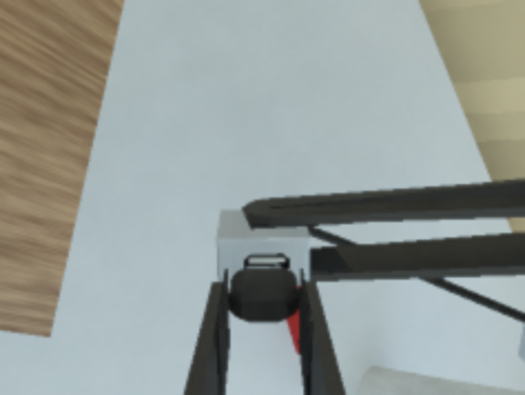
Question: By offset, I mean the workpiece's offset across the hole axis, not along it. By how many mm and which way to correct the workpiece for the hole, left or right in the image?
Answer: 1 mm right

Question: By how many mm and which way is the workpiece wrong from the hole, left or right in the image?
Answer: 1 mm left

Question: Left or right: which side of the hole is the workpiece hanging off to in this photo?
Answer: left
